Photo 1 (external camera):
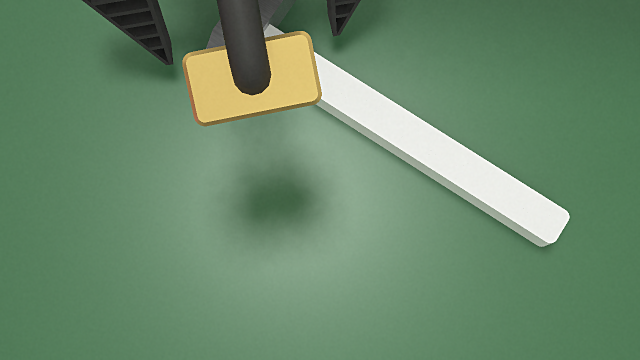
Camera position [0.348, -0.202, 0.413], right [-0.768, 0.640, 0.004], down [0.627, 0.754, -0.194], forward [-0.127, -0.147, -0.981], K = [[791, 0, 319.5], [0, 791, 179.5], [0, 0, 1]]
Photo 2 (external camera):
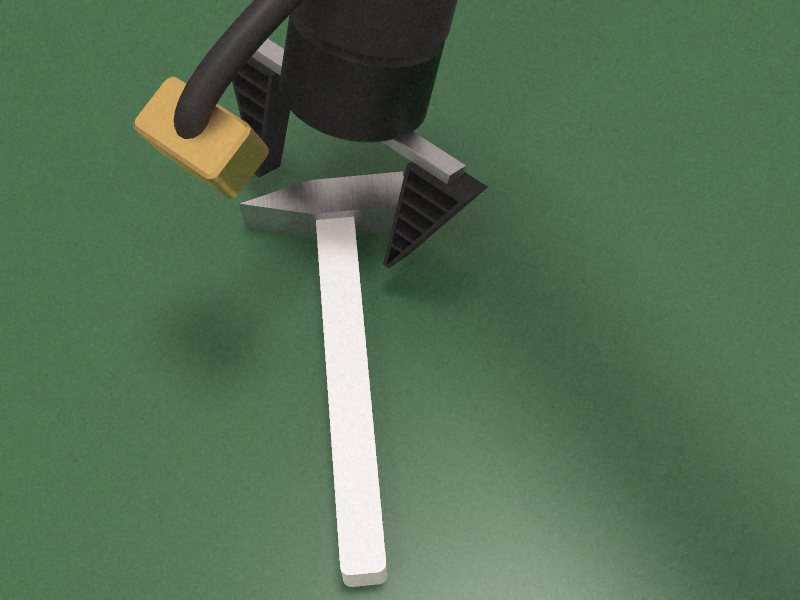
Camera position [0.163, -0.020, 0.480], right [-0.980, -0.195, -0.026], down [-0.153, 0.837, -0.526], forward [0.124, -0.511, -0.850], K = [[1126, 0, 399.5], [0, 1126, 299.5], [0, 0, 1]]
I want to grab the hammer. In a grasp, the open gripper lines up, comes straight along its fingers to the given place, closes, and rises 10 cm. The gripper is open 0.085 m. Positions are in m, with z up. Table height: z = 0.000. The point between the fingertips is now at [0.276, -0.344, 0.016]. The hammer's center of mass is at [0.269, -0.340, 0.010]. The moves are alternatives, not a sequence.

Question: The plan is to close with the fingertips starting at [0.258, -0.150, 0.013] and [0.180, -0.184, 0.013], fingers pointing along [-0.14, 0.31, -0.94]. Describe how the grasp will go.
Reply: It swings in the fingers, since they grip too far from its center of mass.

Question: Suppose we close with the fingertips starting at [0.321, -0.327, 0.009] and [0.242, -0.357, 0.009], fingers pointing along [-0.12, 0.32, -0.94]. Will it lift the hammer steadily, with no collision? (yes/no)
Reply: no

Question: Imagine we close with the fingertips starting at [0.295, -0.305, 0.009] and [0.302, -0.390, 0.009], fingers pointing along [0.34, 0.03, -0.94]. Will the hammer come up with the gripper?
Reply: Yes.

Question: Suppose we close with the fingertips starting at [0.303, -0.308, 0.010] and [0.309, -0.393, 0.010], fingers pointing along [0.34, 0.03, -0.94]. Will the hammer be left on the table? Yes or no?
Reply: No
